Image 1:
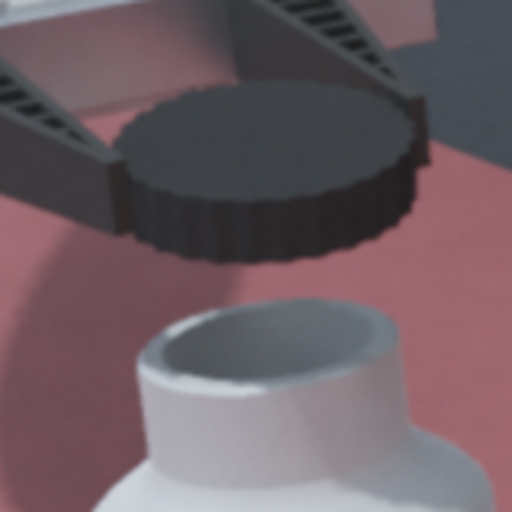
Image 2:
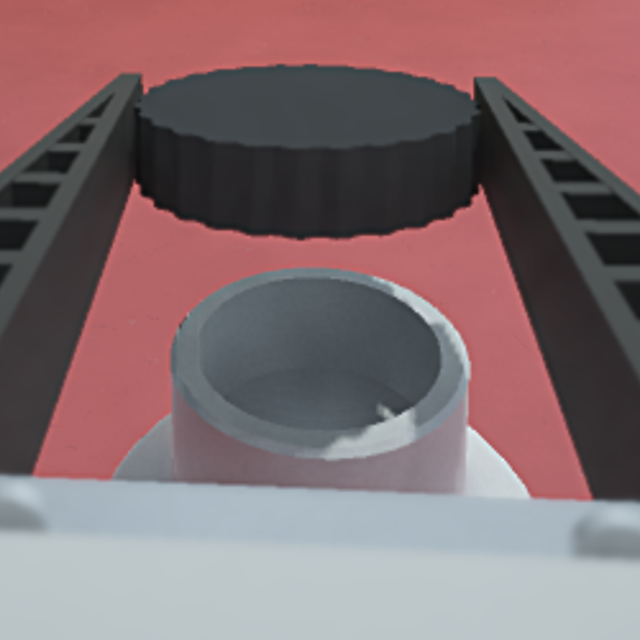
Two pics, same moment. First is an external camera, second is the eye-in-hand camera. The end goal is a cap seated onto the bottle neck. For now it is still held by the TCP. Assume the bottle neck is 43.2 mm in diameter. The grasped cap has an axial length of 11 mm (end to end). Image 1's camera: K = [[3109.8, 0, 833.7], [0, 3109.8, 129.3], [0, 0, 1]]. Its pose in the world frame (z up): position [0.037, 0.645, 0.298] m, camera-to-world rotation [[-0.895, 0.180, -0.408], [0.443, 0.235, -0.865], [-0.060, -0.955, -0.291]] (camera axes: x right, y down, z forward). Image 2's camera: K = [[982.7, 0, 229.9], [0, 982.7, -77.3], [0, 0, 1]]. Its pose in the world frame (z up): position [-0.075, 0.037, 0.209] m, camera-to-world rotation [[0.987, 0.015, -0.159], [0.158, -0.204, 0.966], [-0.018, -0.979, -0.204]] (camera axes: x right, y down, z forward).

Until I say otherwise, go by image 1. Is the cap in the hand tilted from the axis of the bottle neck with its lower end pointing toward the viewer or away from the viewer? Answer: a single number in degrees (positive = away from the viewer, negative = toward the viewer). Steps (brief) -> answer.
Lower end at [268, 199]
10 mm back along its center line: [264, 144]
If it were straight, that would be at [261, 141]
The difference has a component of 2.3 px toward the viewer
At about 1.72 px/mm, that's 2.3 / 1.72 = 1.3 mm
Its top leans asin(1.3 / 10) = 7° that way, so its lower end points away from the viewer
So: 7
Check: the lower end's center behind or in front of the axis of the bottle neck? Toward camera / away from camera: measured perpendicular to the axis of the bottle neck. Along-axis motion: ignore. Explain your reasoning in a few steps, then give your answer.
Image 1: lower end at [268, 199], bottle neck at [269, 341]
Image 2: lower end at [305, 175], bottle neck at [317, 344]
Let g be the gap along the axis, d the offset away from image 1's camera, and s the offset to the right in image 1
s ≈ 2.6 mm
In image 1 it looks 22.9 mm out along the axis: 0.94 g + 0.34 d = 22.9
In image 2 it looks 22.4 mm out along the axis: 0.82 g - 0.54 d + 0.18 s = 22.4
Solving: g = 25.2 mm, d = -2.3 mm
So: In front
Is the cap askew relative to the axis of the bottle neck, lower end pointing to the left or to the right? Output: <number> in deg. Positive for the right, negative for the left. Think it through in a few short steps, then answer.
Lower end at [268, 199]
10 mm back along its center line: [264, 144]
If it were straight, that would be at [261, 141]
The difference has a component of 3.0 px to the right
At about 6.27 px/mm, that's 3.0 / 6.27 = 0.5 mm
Its top leans asin(0.5 / 10) = 3° that way, so its lower end points to the left
So: -3
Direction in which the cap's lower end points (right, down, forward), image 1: [-0.02, 0.91, 0.40]
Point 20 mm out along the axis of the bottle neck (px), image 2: [317, 218]
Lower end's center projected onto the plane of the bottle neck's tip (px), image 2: [306, 331]
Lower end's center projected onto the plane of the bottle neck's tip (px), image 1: [285, 344]
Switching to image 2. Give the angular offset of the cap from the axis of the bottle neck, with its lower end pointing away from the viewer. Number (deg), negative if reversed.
-8
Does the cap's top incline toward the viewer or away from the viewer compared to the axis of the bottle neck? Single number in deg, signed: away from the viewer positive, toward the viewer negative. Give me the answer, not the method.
8
